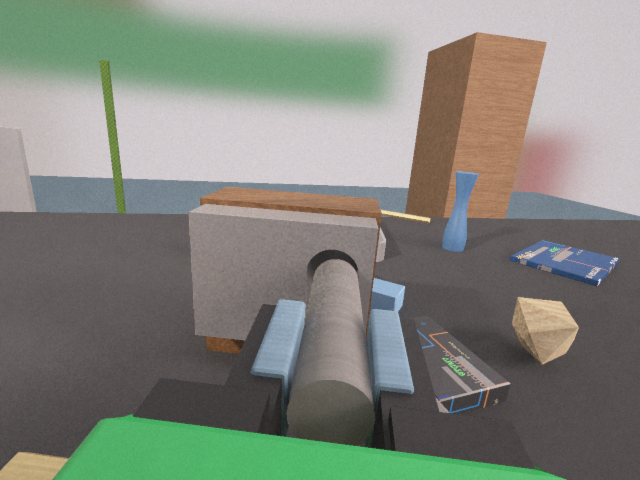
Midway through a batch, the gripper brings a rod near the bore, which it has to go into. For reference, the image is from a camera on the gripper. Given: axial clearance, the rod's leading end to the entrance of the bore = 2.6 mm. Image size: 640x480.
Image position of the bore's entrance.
(332, 274)

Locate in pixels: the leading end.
(335, 280)

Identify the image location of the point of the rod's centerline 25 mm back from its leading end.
(334, 310)

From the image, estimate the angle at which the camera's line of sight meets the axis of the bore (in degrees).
23

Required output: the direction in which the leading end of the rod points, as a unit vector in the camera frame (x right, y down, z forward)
[0.06, -0.28, 0.96]

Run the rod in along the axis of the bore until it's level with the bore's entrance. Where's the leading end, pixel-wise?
(335, 277)

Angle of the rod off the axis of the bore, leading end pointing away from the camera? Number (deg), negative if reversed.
2

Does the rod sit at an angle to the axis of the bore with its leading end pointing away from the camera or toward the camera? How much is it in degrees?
2 degrees away

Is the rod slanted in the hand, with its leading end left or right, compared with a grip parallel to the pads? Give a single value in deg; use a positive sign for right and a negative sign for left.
-2

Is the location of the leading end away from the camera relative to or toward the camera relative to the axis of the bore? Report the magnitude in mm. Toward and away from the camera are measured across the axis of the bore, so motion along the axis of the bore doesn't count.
1 mm away

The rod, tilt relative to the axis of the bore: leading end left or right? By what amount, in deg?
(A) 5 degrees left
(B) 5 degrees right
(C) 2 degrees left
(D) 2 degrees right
C

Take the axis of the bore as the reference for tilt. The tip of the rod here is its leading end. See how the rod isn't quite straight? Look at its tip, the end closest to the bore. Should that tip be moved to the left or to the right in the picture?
Right

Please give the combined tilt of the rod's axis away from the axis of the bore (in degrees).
2
